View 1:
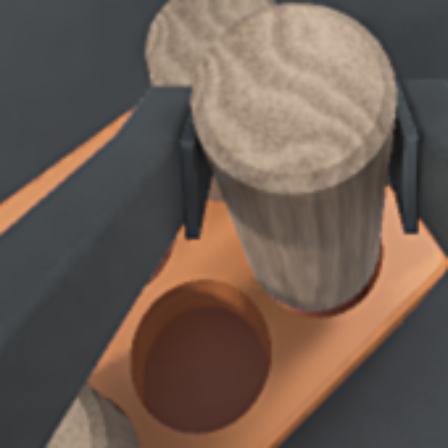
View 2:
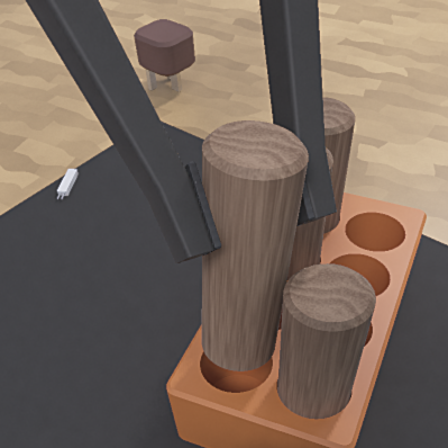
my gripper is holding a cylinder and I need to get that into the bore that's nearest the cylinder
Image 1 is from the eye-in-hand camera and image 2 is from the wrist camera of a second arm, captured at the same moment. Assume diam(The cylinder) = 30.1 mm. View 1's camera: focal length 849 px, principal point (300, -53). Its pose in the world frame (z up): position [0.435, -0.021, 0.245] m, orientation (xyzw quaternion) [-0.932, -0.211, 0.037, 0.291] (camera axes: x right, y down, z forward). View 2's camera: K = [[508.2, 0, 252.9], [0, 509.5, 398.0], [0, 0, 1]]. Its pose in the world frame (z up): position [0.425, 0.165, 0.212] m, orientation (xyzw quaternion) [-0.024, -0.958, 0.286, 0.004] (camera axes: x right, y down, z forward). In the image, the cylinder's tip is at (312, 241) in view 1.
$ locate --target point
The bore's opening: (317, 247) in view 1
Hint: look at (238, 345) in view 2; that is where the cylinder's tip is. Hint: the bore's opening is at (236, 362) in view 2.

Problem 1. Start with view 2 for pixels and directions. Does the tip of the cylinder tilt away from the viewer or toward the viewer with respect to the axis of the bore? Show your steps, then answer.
If it were straight, the cylinder would be seen about 39° from end-on
It's seen about 42° from end-on
Its top leans 42 - 39 = 3° away from the viewer, so its tip points toward the viewer
=> Toward
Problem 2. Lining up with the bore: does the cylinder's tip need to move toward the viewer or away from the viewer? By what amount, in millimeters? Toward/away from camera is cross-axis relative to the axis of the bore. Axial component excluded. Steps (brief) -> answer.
View 2: tip at (238, 345), bore at (236, 362)
View 1: tip at (312, 241), bore at (317, 247)
Let g be the gap along the axis, d the offset away from view 2's camera, and s the offset to the right in view 2
s ≈ 1.2 mm
In view 2 it looks 6.8 mm out along the axis: 0.61 g + 0.79 d = 6.8
In view 1 it looks 0.9 mm out along the axis: 0.26 g - 0.96 d + 0.13 s = 0.9
Solving: g = 9.0 mm, d = 1.7 mm
=> 1.7 mm toward
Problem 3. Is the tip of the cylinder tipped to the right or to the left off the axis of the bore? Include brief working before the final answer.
Tip at (238, 345)
50 mm back along its center line: (247, 244)
If it were straight, that would be at (233, 249)
The difference has a component of 13.8 px to the right
At about 3.02 px/mm, that's 13.8 / 3.02 = 4.6 mm
Its top leans asin(4.6 / 50) = 5° that way, so its tip points to the left
=> Left
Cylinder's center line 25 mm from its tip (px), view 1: (308, 208)
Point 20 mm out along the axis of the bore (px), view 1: (324, 223)
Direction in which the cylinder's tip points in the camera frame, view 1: [0.05, 0.56, 0.83]
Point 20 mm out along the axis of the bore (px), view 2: (234, 331)
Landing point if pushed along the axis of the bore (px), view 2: (239, 359)
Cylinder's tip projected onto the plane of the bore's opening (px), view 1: (310, 252)
